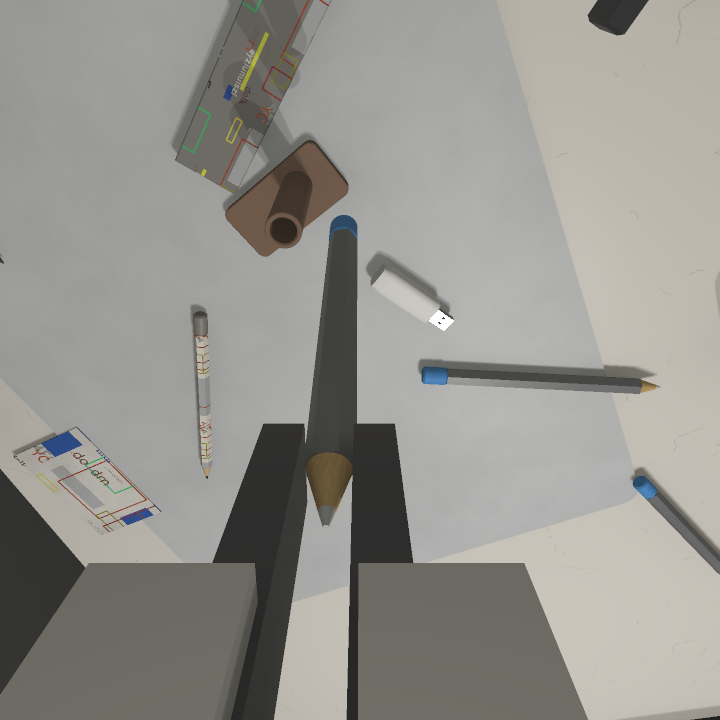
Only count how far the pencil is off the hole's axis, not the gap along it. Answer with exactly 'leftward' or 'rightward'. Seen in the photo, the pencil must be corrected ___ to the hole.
leftward
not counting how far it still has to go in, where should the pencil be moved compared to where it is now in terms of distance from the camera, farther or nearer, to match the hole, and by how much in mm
farther, 10 mm
